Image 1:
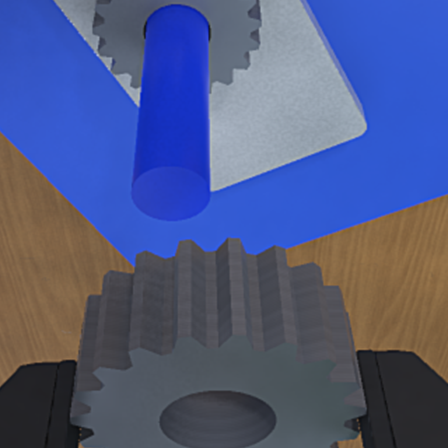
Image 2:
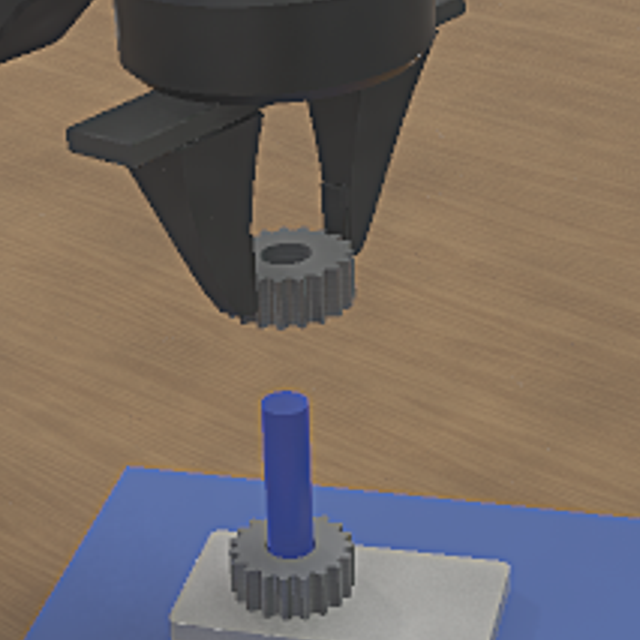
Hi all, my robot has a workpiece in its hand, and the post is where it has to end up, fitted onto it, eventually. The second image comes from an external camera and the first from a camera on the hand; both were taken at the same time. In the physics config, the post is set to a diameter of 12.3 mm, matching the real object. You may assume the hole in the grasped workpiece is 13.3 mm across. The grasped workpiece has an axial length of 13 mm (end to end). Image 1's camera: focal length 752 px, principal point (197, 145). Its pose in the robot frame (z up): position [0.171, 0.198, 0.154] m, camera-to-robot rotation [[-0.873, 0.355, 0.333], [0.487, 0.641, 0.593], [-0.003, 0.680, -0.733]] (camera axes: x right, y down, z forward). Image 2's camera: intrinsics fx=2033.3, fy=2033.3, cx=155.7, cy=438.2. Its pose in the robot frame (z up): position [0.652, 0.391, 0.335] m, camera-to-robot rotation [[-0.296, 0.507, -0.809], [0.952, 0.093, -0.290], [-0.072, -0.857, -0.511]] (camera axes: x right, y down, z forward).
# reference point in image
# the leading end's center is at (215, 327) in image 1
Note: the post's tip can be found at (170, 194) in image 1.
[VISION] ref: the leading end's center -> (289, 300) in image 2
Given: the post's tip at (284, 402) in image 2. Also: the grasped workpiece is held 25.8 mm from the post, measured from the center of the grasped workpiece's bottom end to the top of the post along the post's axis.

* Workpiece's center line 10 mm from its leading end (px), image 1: (217, 398)
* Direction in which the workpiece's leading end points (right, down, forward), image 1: [-0.01, -0.65, 0.76]
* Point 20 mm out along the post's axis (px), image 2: (281, 334)
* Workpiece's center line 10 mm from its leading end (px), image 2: (286, 264)
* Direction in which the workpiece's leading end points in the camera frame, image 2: [0.09, 0.87, 0.48]
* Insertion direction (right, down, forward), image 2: [0.07, 0.86, 0.51]
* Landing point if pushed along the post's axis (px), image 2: (293, 389)
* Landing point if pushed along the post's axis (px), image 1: (212, 181)
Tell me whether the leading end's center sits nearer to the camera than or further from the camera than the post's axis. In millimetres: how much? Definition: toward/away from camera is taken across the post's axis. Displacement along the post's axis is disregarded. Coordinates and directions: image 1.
Nearer, 3.1 mm
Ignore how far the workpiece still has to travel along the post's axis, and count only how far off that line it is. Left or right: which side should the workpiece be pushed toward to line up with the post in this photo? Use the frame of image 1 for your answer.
left
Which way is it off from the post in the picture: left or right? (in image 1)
Right
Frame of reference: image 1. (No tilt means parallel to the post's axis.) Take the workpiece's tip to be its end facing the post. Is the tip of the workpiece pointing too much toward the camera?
No
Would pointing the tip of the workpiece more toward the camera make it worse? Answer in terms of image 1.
No
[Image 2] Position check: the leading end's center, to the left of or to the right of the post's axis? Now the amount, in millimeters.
Right, 2.4 mm
